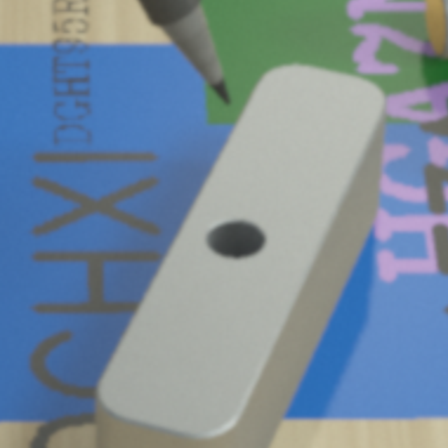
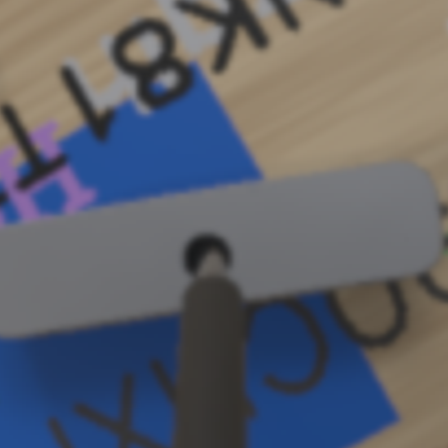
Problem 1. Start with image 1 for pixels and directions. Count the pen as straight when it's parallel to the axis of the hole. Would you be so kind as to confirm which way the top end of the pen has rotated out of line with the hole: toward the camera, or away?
Away

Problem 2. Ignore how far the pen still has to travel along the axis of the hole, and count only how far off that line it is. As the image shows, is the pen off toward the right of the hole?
No

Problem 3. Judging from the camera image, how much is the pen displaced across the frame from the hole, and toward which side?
2 mm toward the left

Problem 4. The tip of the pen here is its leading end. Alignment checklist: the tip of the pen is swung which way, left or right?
right

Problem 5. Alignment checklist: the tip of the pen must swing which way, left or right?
left

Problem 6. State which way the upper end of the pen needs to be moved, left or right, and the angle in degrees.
Right, 28 degrees

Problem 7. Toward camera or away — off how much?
5 mm toward the camera.

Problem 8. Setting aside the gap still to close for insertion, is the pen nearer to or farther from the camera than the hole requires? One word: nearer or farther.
nearer
